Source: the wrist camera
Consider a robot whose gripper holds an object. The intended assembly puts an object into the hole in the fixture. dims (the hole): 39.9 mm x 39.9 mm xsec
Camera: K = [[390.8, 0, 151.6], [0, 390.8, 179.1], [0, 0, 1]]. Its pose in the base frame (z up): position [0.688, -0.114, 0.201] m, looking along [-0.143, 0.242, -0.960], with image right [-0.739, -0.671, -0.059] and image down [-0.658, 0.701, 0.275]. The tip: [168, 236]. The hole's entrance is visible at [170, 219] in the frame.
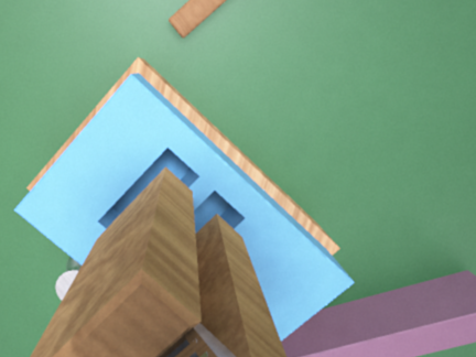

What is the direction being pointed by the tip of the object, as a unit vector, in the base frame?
[-0.04, 0.01, -1.00]
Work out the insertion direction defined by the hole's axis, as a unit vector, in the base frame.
[0.00, 0.00, -1.00]
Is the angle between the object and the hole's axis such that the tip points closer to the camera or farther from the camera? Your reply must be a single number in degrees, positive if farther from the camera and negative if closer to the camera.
2
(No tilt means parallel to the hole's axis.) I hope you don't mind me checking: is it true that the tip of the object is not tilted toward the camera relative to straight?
Yes
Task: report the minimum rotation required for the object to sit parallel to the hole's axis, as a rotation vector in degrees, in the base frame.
[-1, -2, 0]
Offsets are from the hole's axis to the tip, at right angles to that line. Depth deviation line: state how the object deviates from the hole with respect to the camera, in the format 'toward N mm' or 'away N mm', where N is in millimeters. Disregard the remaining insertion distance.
away 2 mm
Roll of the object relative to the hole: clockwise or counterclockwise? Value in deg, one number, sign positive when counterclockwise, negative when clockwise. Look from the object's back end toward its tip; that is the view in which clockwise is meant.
0
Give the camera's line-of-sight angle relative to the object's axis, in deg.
22°
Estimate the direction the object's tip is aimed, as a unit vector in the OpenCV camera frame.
[0.08, -0.24, 0.97]
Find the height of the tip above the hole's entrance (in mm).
11 mm
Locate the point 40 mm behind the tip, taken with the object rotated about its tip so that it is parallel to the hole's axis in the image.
[165, 301]
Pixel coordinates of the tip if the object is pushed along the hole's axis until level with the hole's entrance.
[169, 224]
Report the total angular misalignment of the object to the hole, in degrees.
2°
